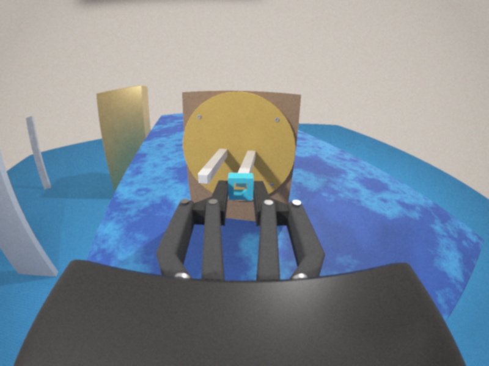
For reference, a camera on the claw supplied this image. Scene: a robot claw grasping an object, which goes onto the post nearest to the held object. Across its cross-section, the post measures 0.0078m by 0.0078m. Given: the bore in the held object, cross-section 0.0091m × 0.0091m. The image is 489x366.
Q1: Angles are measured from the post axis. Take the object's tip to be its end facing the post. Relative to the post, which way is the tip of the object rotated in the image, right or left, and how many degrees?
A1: Left, 9 degrees

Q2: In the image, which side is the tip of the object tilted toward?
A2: Left
